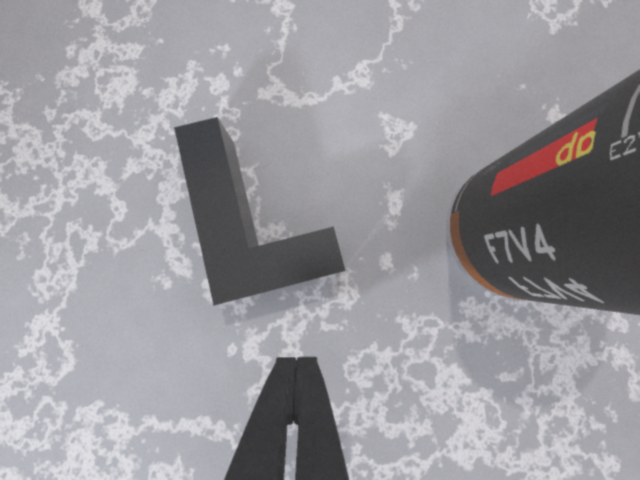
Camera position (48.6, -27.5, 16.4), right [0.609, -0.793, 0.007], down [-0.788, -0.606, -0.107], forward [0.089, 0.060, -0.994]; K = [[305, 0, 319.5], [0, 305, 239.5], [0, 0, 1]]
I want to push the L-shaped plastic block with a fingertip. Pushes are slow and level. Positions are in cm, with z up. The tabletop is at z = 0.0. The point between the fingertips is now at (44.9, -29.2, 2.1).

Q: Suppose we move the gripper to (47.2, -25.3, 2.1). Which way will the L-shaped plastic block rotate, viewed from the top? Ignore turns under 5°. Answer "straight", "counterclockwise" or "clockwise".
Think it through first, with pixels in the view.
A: The push goes from (296, 361) to (262, 268).
In the view, it goes mostly up.
The center of mass is at (248, 228). Projected to the push's height, it's at (244, 226).
The push's line passes through the center of mass.
Pushing up, through the center of mass, slides it with almost no turn.
Answer: straight

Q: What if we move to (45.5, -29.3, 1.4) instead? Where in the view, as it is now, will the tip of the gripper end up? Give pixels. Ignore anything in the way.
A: (307, 349)

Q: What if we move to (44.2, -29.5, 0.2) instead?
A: (295, 366)

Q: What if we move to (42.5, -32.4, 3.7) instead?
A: (320, 477)

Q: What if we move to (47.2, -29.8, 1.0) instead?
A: (337, 324)
